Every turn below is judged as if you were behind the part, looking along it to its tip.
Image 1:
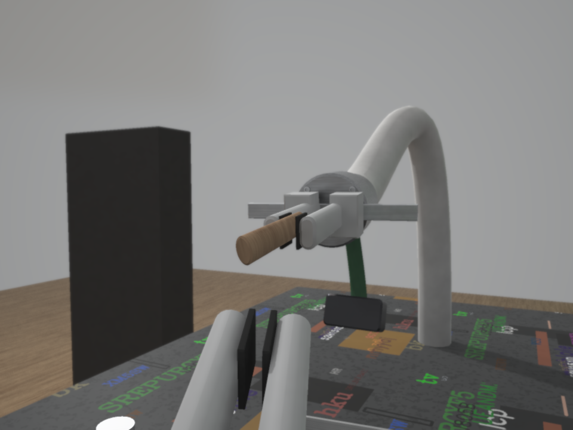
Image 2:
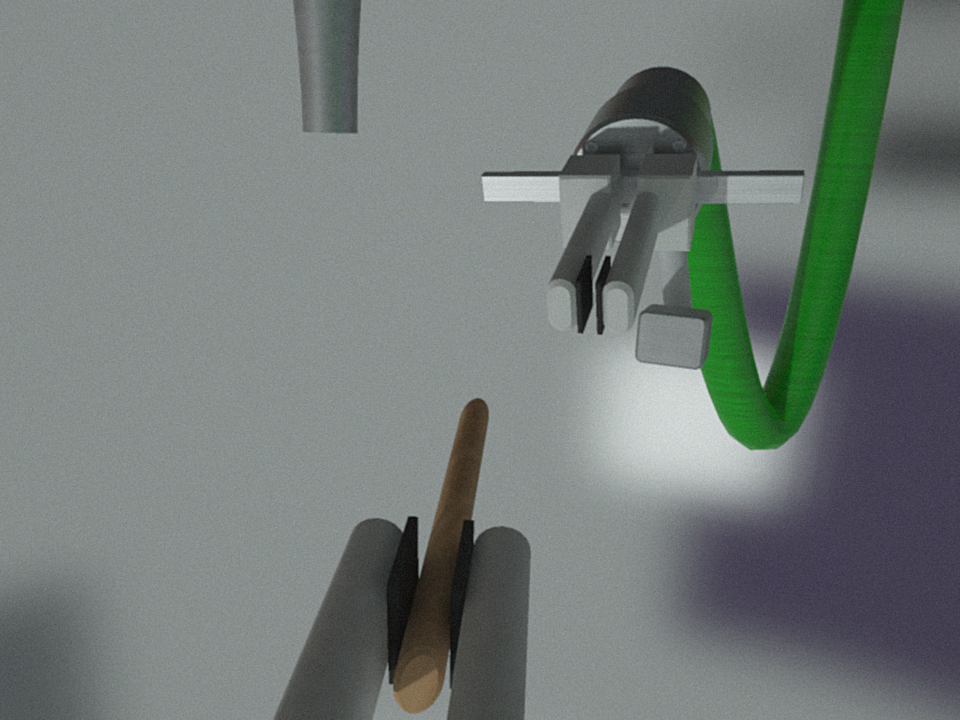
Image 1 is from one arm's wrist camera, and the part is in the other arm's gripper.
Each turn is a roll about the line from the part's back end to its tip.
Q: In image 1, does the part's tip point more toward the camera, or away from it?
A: Toward
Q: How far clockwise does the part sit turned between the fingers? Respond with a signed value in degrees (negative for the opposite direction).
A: 13
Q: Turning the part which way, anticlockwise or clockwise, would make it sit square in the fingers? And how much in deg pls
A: Anticlockwise, 13 degrees
